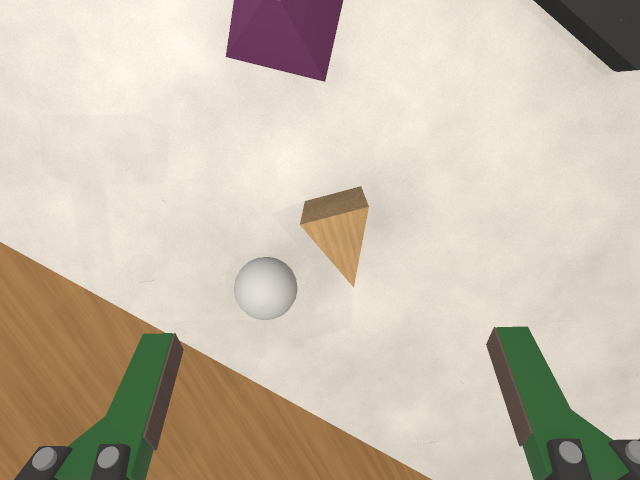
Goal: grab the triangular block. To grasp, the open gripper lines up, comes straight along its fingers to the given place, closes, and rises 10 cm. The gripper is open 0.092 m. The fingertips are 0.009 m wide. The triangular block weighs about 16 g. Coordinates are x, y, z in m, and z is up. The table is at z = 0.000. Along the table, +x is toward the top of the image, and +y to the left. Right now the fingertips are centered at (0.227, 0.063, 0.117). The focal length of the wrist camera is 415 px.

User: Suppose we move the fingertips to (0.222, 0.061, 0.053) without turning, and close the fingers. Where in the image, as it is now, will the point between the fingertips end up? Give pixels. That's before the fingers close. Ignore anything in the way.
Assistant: (336, 269)

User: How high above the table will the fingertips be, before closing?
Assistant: 0.053 m

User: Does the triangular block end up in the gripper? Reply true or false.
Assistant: false

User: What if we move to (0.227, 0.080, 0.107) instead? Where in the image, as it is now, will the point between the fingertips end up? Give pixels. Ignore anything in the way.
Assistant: (280, 320)

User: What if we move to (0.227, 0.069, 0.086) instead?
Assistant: (315, 292)

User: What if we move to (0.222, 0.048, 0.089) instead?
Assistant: (373, 307)
